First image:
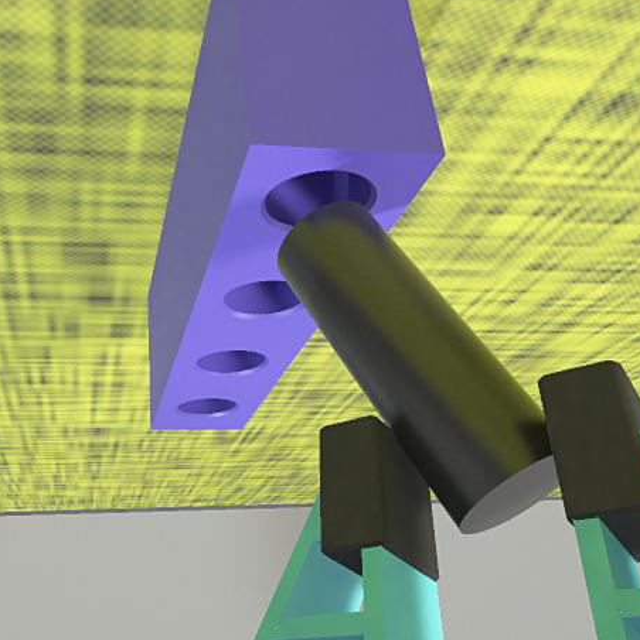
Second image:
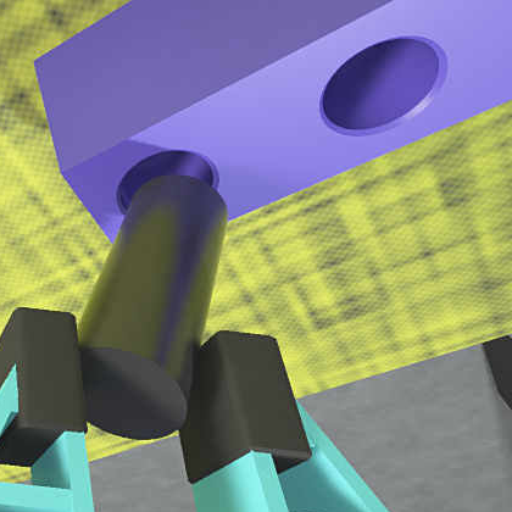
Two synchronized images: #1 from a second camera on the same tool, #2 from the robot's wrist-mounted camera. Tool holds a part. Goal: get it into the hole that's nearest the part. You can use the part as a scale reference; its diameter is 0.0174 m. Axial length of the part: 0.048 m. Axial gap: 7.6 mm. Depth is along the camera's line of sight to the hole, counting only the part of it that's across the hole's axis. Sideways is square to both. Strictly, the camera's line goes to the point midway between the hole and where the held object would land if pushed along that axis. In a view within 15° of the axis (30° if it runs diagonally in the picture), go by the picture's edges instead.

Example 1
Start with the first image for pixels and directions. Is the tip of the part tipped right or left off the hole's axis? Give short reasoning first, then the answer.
Tip at [324, 243]
30 mm back along its center line: [432, 381]
If it were straight, that would be at [350, 421]
The difference has a component of 85.8 px right
At about 7.21 px/mm, that's 85.8 / 7.21 = 11.9 mm
Its rear end leans asin(11.9 / 30) = 23° that way, so its tip points left
Answer: Left
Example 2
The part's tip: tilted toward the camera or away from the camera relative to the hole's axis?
Away
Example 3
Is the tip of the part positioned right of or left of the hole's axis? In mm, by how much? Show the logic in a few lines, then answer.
Tip at [324, 243], hole at [318, 203]
Gap along the axis ≈ 7.6 mm
Pushed straight in, it lands at [318, 203]
Its miss has a component of 0.4 px right
Scale that way ≈ 6.03 px/mm
Offset = 0.4 / 6.03 = 0.1 mm
Answer: 0.1 mm right
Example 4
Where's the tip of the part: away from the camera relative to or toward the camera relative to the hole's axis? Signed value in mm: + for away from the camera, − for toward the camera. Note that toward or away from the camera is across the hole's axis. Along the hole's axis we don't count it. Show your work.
The first image: tip at [324, 243], hole at [318, 203]
The second image: tip at [177, 214], hole at [166, 190]
Let g be the gap along the axis, d the offset away from the first image's camera, and s the offset to the right in the first image
s ≈ 0.1 mm
In the first image it looks 6.5 mm out along the axis: 0.85 g + 0.52 d = 6.5
In the second image it looks -0.1 mm across the axis (right is positive): 0.89 d - 0.45 s = -0.1
Solving: g = 7.7 mm, d = -0.1 mm
Answer: -0.1
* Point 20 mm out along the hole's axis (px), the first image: [333, 312]
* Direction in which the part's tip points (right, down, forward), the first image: [-0.40, -0.67, 0.62]
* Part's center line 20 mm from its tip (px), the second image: [157, 275]
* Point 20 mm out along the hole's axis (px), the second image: [197, 259]
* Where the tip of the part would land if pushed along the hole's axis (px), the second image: [166, 190]
